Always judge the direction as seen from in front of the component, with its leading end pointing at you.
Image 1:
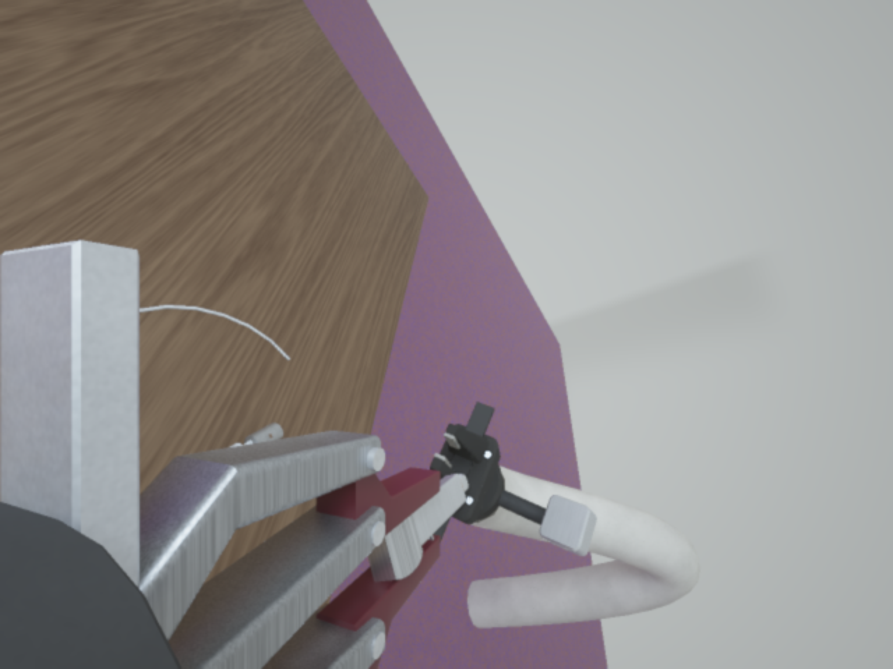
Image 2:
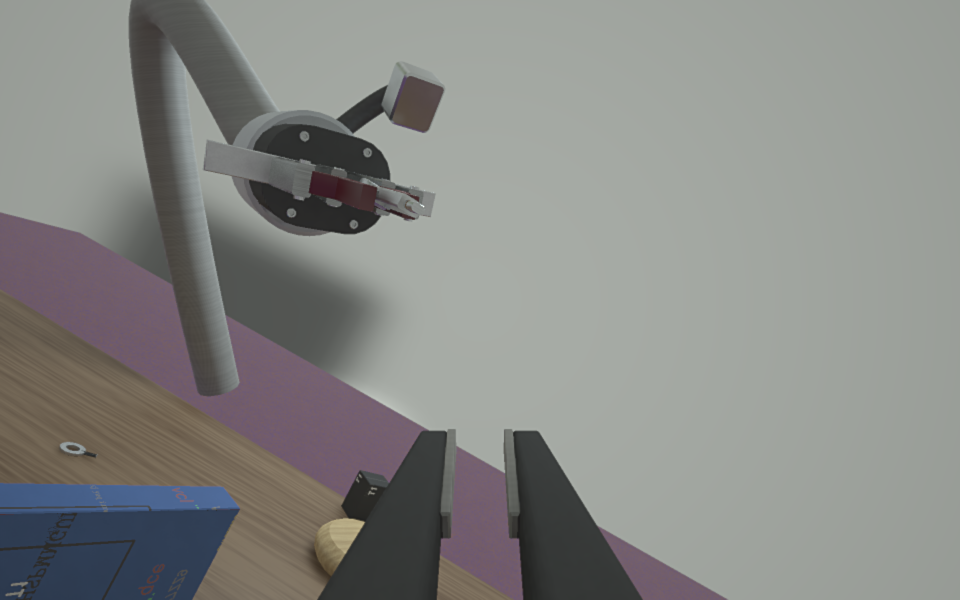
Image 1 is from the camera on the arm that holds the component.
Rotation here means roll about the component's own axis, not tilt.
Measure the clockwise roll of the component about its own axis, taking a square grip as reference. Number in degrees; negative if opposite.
18

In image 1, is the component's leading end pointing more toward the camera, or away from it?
Away
